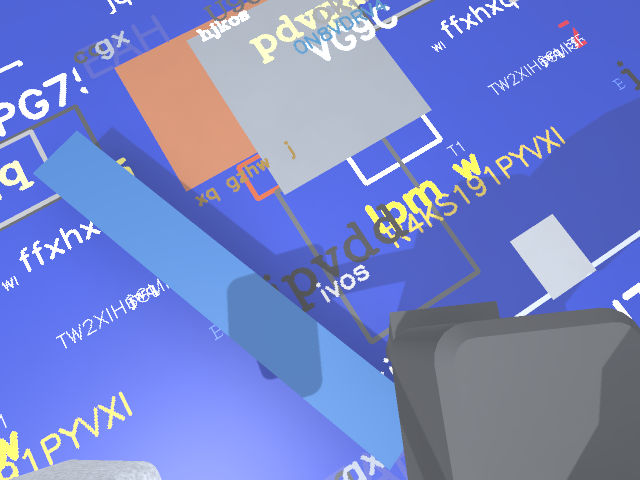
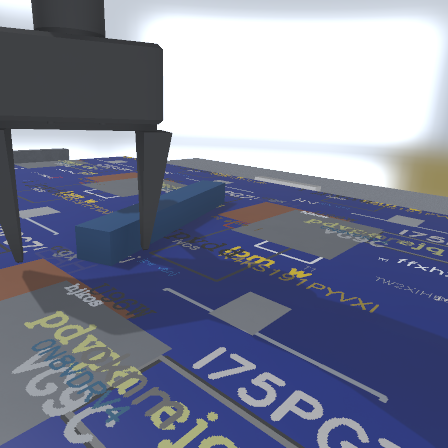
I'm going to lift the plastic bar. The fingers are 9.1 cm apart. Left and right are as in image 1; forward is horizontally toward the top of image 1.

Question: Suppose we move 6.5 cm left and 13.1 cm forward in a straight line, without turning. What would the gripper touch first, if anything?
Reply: The plastic bar
